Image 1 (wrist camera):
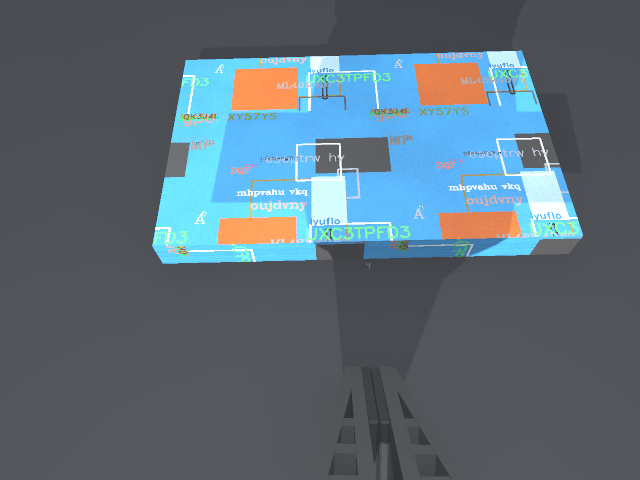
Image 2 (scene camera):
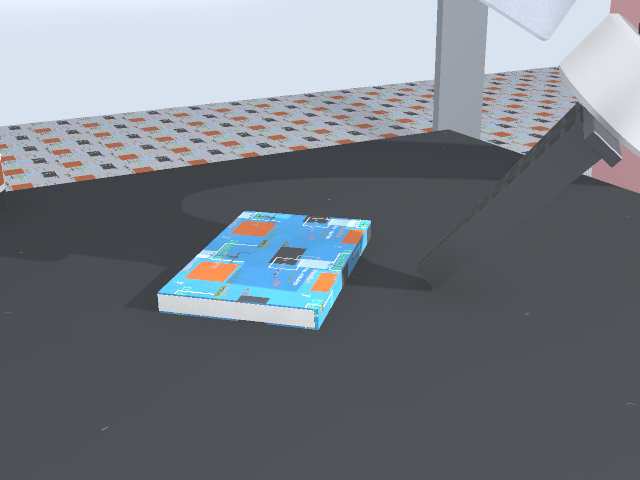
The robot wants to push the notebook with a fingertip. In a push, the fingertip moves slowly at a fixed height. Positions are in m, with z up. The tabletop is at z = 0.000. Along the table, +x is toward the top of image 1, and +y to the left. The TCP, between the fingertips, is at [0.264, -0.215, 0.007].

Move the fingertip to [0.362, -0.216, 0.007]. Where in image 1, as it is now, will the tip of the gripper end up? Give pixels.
[359, 126]

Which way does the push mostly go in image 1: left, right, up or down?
up

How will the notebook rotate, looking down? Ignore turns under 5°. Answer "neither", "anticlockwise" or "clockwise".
neither

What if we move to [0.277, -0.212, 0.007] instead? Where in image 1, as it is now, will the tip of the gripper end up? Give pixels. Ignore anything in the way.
[354, 349]

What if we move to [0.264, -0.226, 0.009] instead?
[410, 391]
